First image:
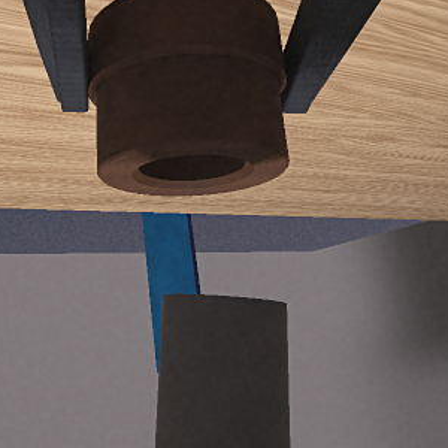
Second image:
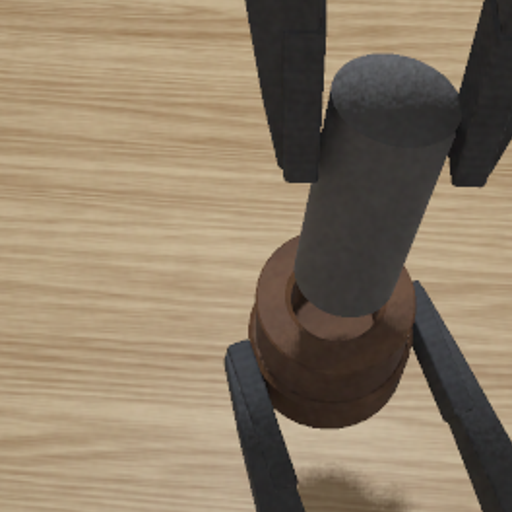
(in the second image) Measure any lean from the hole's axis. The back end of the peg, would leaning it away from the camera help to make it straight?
No
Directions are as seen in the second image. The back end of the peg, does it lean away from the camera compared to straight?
Yes
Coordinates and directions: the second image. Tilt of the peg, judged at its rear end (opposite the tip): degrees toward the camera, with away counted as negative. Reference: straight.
-5°
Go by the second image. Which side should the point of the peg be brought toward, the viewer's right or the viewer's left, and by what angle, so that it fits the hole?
The viewer's right, 4°
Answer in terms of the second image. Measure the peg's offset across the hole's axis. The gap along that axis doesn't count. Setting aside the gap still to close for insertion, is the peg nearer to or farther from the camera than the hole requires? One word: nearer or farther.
nearer
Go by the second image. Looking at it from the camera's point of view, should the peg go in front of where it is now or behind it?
behind
